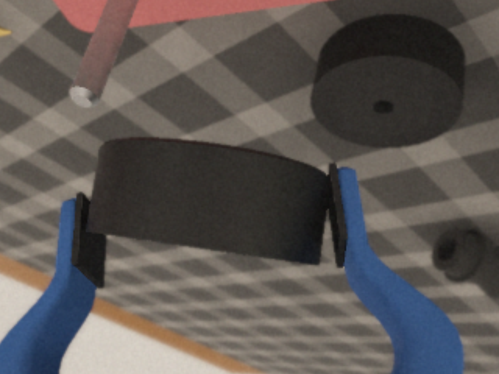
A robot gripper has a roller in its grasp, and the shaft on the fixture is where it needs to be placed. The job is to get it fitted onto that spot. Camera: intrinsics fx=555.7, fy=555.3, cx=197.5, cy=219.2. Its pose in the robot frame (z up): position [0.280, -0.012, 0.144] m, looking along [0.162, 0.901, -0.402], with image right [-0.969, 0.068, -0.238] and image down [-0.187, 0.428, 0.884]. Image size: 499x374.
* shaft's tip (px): (82, 101)
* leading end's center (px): (214, 164)
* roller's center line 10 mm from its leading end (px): (208, 210)
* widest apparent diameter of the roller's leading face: 233 px
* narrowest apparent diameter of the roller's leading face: 37 px
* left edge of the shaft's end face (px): (73, 98)
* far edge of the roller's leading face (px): (191, 176)
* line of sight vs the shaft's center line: 59 deg
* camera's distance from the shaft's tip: 13.2 cm
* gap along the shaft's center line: 9.0 mm
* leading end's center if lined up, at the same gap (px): (69, 133)
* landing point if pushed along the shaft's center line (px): (223, 130)
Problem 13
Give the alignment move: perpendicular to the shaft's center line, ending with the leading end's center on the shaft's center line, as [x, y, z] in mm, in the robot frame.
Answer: [33.0, -2.3, 0.0]
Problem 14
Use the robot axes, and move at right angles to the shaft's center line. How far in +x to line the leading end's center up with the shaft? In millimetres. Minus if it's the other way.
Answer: 33.0
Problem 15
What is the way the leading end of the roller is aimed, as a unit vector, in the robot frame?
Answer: [0.05, -0.36, -0.93]
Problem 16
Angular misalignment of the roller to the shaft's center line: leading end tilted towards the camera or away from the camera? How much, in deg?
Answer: 19 deg towards
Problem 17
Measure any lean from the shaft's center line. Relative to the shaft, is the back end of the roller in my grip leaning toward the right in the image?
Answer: Yes
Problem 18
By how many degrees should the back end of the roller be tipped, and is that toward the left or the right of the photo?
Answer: 10°, toward the left.
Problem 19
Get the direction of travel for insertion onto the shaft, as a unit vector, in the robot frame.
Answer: [0.00, 0.00, -1.00]
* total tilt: 22 deg
